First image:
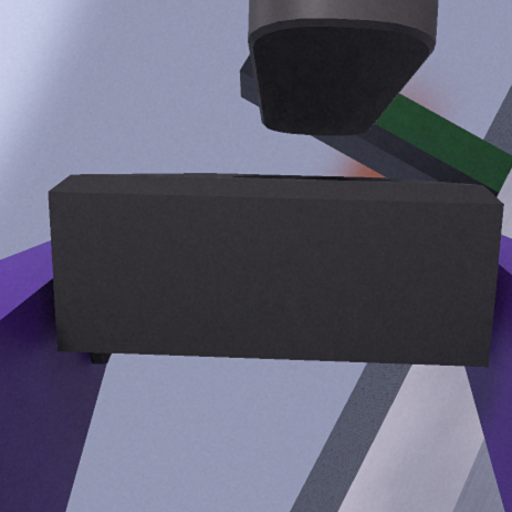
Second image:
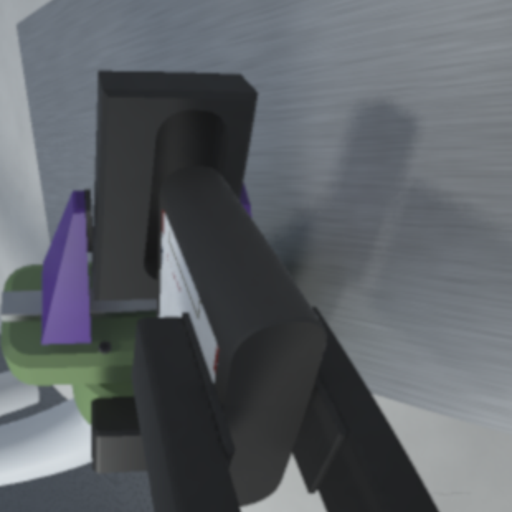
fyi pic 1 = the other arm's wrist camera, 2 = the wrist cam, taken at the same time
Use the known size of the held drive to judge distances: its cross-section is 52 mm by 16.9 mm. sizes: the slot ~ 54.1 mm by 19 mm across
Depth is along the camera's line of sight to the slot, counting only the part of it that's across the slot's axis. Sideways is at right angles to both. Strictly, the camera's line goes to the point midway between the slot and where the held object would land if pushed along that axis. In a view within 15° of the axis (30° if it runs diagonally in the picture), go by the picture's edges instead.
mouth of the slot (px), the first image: [317, 177]
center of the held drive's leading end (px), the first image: [325, 100]
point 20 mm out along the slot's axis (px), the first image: [321, 27]
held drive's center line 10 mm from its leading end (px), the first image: [329, 14]
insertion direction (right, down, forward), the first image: [-0.03, 0.98, 0.21]
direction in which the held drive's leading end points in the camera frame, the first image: [-0.04, 0.99, 0.10]
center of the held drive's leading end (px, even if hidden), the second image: [189, 257]
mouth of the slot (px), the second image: [184, 204]
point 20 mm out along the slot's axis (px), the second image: [200, 249]
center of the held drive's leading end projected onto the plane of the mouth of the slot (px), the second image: [182, 236]
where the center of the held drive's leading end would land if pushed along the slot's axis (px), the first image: [322, 178]

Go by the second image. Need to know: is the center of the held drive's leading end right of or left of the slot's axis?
left

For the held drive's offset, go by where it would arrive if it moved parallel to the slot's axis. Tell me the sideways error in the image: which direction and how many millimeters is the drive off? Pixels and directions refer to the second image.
Left, 3.4 mm

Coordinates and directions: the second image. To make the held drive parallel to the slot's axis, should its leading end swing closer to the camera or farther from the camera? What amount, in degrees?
closer, 5.5°

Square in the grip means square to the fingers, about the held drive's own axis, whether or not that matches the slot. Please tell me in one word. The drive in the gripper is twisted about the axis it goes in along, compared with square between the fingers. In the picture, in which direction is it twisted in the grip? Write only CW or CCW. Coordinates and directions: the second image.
CCW

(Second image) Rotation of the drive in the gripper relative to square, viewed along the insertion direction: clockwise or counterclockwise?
Counterclockwise

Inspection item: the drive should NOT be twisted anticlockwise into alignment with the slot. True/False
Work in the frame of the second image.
True

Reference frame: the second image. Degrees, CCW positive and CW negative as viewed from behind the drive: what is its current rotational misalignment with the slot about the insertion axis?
3.8°

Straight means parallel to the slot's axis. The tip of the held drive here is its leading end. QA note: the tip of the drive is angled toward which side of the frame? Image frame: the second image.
Left

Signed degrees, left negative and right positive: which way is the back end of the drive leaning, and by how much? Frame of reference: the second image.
+3.0°

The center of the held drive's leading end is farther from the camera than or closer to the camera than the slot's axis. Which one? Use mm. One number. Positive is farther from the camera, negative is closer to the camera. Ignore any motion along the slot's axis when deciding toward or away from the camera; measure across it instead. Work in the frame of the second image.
+10.1

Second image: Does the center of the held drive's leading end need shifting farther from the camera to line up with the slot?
no
